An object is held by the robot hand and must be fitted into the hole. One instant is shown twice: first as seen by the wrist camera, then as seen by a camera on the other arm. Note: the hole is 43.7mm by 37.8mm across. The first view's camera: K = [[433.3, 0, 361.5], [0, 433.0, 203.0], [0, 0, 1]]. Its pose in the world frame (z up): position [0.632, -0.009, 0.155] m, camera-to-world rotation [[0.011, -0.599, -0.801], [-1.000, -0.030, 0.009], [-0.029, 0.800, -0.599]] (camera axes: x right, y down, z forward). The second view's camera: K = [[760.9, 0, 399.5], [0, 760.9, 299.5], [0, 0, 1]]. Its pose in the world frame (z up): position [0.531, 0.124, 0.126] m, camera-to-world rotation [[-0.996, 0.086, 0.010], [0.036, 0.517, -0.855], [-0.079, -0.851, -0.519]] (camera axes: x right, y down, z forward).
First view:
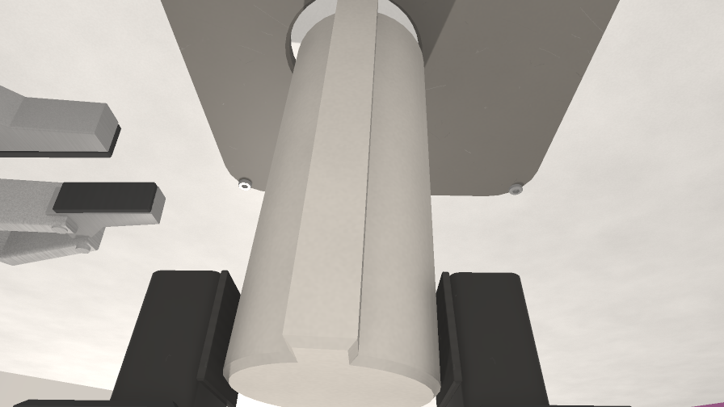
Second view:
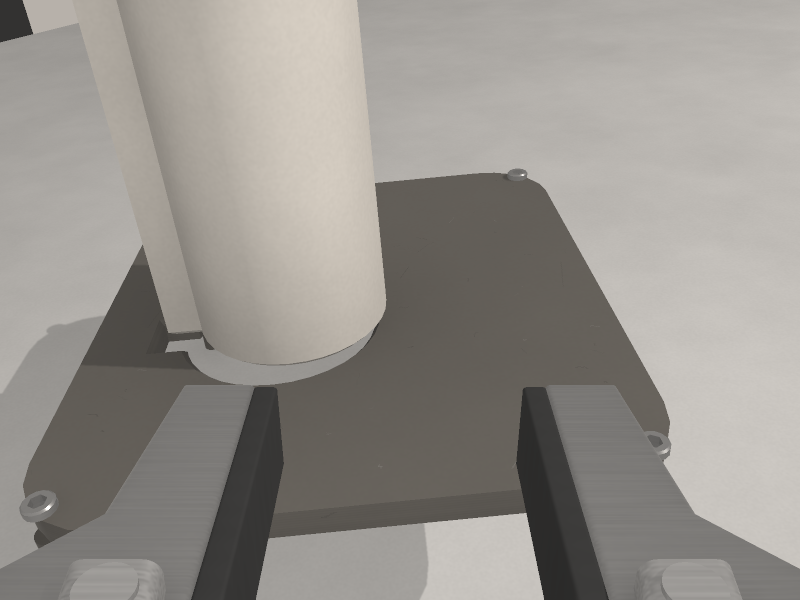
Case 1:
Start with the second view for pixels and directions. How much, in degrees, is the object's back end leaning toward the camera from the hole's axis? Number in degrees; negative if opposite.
1

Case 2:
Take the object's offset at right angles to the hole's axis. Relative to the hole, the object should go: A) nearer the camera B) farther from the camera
A

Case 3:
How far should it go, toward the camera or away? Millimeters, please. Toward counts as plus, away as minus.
+1.4 mm

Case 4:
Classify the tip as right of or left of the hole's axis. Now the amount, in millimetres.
right, 3.2 mm

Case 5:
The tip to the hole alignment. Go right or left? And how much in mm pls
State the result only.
left, 3.2 mm

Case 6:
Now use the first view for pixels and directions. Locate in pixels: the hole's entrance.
(353, 56)

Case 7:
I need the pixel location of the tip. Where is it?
(360, 67)

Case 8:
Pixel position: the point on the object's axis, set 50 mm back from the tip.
(348, 203)

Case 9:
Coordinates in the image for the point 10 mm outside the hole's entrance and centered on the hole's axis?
(352, 77)

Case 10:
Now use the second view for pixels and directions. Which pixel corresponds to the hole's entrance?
(281, 324)

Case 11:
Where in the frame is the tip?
(295, 312)

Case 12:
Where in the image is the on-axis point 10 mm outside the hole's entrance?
(272, 281)

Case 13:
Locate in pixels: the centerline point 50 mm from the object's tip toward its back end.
(251, 63)

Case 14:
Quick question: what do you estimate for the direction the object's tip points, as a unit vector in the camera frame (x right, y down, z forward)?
[0.07, 0.84, 0.54]

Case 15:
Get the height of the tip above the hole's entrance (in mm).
1.1 mm

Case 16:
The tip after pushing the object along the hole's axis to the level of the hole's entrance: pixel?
(296, 317)

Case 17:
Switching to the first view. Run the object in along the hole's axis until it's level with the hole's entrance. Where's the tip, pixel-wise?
(360, 65)

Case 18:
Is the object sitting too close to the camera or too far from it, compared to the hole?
Too far

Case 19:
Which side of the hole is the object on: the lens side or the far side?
the far side
